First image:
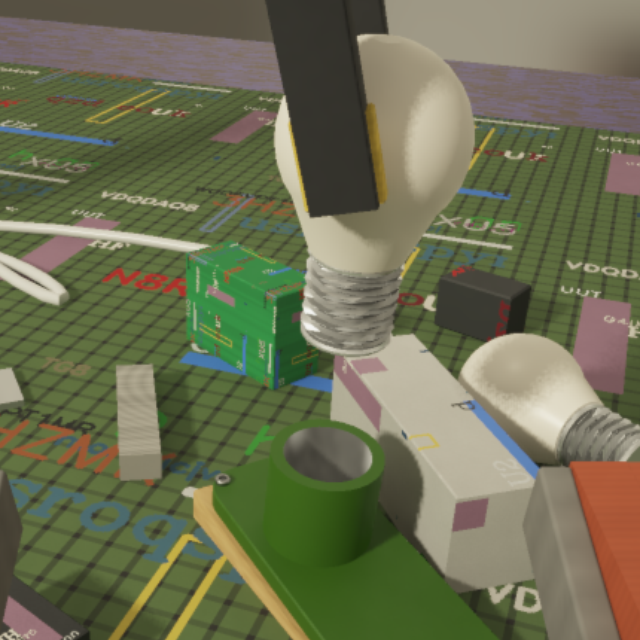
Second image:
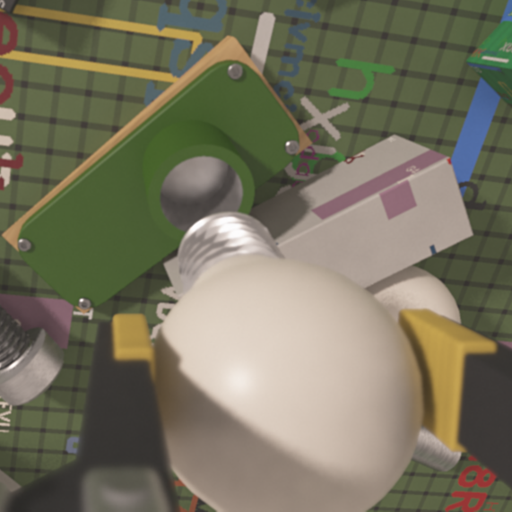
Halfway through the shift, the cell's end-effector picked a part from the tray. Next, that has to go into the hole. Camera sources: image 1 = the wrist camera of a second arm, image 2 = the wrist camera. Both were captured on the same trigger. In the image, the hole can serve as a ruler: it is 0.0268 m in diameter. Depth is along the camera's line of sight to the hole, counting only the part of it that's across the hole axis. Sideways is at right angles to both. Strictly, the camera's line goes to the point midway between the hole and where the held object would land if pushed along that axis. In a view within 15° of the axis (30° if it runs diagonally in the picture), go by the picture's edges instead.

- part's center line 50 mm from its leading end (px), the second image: (269,370)
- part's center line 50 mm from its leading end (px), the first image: (370,161)
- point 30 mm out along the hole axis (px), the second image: (216,234)
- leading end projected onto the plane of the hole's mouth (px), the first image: (328,453)
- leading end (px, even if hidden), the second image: (224,254)
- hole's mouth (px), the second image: (201,196)
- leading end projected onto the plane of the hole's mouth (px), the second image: (201,196)
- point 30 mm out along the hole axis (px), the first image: (339,370)
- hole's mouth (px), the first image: (327,453)
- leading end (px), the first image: (345,333)
